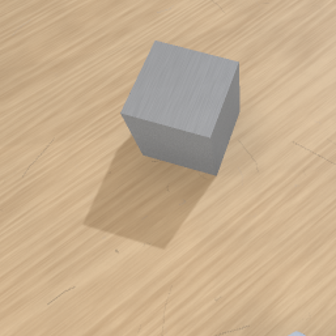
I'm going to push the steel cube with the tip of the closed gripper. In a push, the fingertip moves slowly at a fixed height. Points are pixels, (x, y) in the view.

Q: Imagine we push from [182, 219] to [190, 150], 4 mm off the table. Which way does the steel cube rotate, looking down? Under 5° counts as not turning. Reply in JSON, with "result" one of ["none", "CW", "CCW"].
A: {"result": "none"}
